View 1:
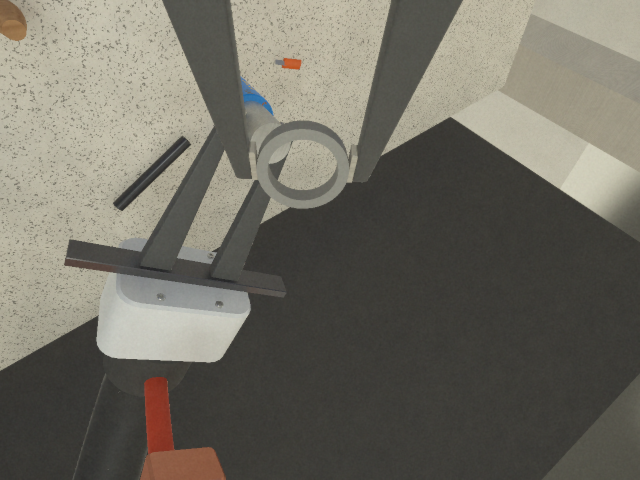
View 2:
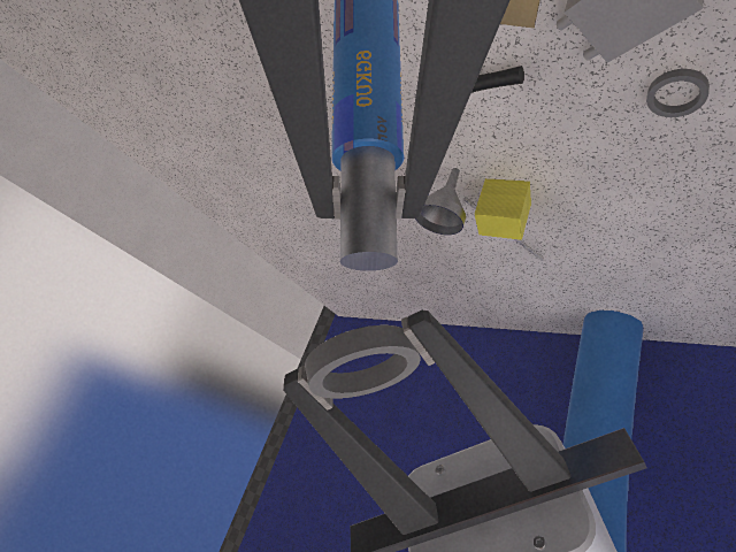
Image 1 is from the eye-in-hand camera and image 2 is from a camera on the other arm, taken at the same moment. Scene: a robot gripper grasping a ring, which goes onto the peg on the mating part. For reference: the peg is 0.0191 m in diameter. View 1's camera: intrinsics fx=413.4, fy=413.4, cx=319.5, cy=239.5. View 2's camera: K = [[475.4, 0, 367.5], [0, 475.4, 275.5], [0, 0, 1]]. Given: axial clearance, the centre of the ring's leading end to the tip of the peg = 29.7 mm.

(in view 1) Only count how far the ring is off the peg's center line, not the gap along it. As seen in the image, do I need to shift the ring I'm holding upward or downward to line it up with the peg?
downward

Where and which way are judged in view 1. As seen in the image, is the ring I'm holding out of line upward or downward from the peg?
upward

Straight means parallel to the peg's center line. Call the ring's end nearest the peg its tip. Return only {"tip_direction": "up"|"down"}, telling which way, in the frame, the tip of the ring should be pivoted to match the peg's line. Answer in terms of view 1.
{"tip_direction": "down"}

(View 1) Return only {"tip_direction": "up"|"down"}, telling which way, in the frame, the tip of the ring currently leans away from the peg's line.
{"tip_direction": "up"}

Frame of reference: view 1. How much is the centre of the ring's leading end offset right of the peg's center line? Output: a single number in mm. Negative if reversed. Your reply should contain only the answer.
5

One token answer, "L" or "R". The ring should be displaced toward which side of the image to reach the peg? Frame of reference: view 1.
L

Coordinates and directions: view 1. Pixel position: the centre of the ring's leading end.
(302, 161)

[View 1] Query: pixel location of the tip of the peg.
(270, 143)

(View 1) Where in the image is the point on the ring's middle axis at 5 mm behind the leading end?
(303, 168)

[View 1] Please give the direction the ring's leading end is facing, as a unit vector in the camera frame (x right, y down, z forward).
[-0.04, -0.67, 0.74]

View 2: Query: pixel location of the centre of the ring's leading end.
(359, 353)

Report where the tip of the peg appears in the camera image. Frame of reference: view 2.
(368, 261)

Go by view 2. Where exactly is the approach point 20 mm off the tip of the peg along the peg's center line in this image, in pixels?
(369, 321)

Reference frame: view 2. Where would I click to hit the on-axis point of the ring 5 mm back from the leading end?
(363, 367)

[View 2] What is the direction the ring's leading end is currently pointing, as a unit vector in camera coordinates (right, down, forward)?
[-0.25, -0.80, 0.54]

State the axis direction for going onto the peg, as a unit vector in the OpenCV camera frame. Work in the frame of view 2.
[-0.01, -0.95, 0.30]

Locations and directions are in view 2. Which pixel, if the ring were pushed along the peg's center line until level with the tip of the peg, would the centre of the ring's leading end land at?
(359, 266)

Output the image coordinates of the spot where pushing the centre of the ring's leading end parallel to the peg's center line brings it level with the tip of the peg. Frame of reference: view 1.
(280, 137)

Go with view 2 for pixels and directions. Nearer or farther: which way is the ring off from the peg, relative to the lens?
Farther

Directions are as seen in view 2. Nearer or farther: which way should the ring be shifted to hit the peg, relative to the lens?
Nearer
